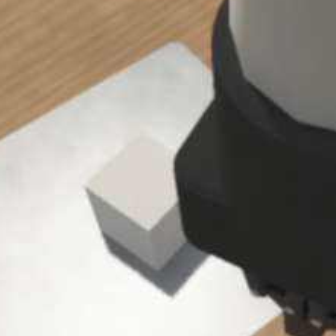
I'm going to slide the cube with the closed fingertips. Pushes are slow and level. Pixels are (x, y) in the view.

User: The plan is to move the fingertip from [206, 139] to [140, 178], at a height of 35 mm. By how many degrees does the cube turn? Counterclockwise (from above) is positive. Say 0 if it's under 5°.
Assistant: 20
